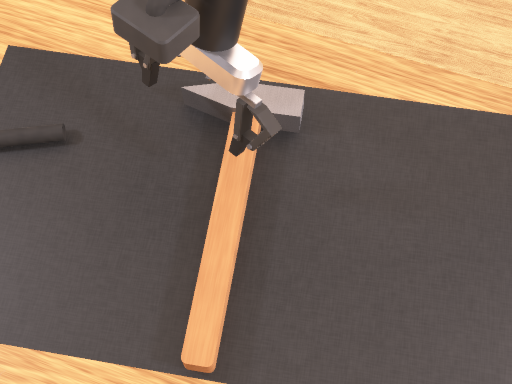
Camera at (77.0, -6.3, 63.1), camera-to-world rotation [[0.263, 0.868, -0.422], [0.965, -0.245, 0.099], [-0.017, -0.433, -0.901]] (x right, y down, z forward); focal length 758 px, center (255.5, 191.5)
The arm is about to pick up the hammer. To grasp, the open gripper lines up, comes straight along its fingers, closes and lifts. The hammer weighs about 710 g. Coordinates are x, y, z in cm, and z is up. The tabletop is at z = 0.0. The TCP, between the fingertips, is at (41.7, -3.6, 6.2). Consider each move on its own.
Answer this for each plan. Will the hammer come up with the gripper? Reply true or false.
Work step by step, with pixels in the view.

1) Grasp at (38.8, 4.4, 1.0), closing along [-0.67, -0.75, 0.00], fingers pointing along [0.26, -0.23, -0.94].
Open fingertips: (225, 81) and (316, 118)
Their height above the table: 1.0 cm
Way in: clear.
The fingers overlap it by 2.3 cm from their tips.
They meet a corner or a slope.
That's too steep for friction to hold.
Answer: false

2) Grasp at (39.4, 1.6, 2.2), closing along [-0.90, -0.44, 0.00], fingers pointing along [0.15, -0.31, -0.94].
Open fingertips: (209, 73) and (277, 138)
Their height above the table: 2.2 cm
Way in: clear.
The fingers overlap it by 1.1 cm from their tips.
They meet a corner or a slope.
That's too steep for friction to hold.
Answer: false
